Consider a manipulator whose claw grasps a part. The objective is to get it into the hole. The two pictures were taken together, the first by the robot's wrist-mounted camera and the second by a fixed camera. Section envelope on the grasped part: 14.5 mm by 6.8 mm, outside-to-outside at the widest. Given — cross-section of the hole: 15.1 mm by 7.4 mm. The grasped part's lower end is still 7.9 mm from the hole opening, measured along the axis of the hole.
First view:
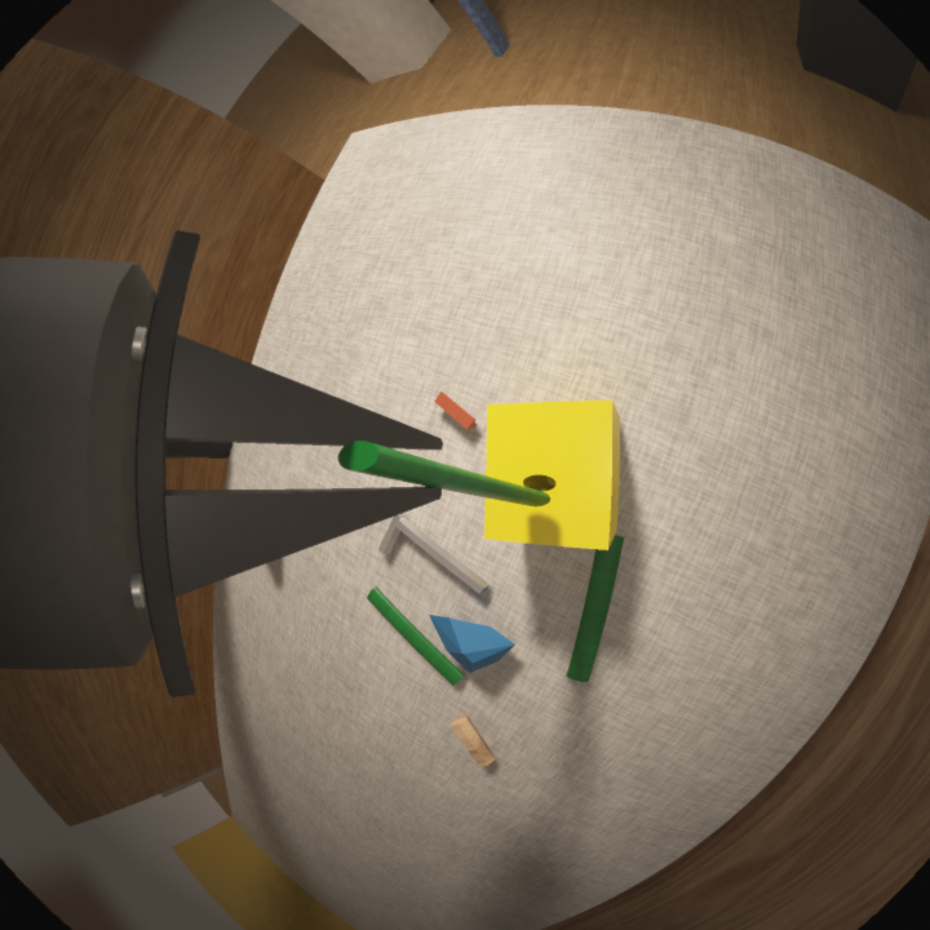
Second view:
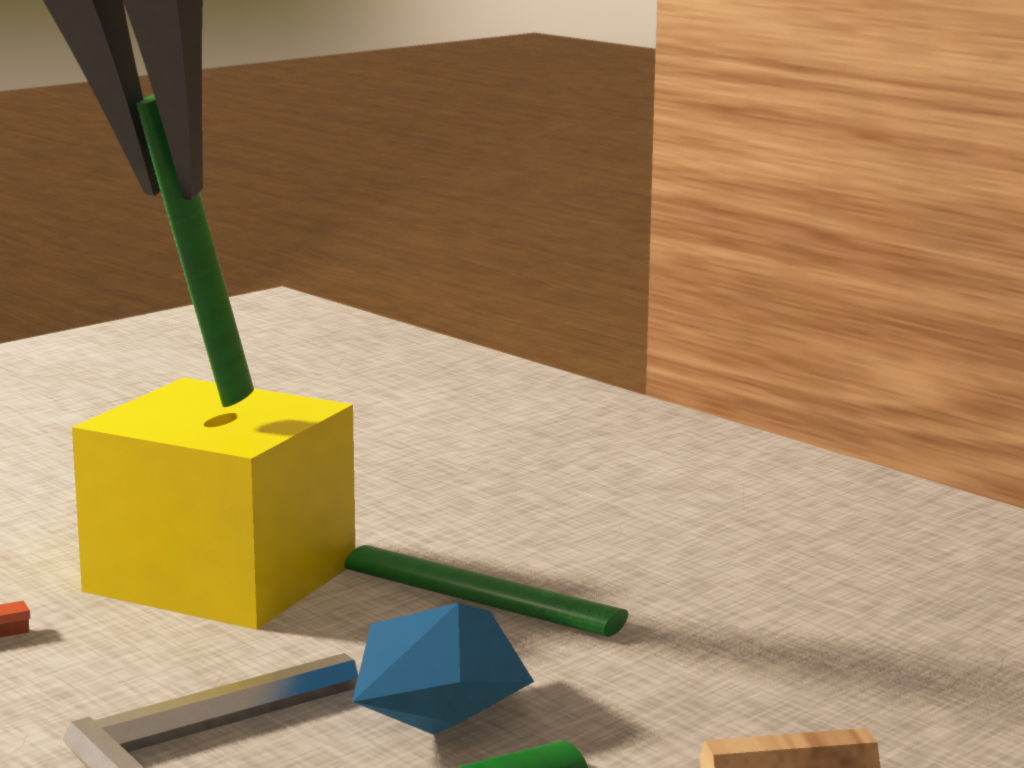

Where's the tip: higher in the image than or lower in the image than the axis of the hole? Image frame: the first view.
Lower
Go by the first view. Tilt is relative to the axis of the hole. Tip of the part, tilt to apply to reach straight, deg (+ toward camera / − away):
-6°
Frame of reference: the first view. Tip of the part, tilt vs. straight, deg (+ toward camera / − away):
6°
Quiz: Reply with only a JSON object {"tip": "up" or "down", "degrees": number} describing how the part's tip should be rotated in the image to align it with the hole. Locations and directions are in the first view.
{"tip": "up", "degrees": 11}
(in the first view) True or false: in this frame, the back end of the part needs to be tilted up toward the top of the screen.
False
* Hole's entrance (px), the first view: (539, 483)
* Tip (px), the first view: (534, 498)
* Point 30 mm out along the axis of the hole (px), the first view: (516, 486)
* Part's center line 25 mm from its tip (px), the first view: (505, 491)
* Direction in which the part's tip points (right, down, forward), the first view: [0.57, 0.17, 0.80]
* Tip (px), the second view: (238, 397)
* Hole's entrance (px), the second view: (221, 420)
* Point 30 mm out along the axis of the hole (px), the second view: (217, 322)
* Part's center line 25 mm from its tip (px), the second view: (216, 318)
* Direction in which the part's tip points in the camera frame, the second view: [0.21, 0.91, 0.35]
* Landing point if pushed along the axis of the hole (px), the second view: (239, 422)
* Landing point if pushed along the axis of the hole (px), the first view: (539, 497)
